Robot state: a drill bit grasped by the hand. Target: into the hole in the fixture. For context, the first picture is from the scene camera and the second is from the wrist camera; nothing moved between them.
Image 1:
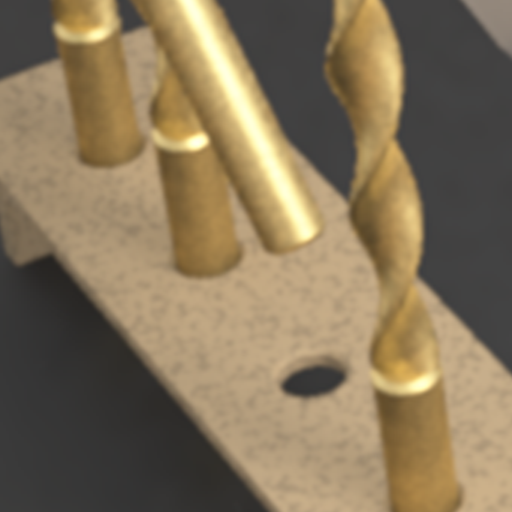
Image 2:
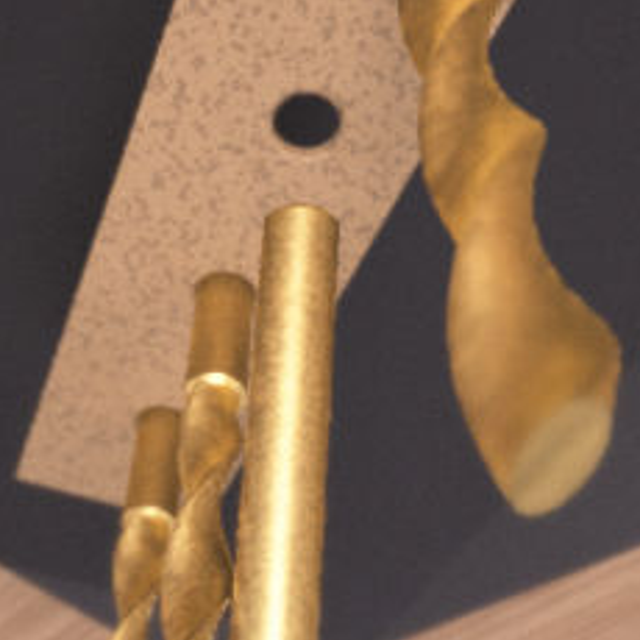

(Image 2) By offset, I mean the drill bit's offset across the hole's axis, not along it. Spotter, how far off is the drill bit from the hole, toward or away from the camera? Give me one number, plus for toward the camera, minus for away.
+1 mm

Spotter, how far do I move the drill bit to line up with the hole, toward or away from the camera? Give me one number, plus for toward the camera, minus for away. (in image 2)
-1 mm

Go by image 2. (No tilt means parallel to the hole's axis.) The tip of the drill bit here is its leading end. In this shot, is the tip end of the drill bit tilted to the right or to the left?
It's tilted to the right.

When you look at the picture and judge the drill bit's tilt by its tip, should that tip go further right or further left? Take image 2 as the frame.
The tip should go further left.

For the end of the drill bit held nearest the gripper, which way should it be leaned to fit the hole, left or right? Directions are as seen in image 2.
right

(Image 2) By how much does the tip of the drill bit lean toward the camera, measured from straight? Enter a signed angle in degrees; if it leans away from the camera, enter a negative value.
28°

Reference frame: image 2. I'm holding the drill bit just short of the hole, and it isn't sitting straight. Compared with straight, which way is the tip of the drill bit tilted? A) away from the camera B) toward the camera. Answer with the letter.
B

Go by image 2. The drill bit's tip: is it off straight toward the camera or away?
Toward, by 28°.
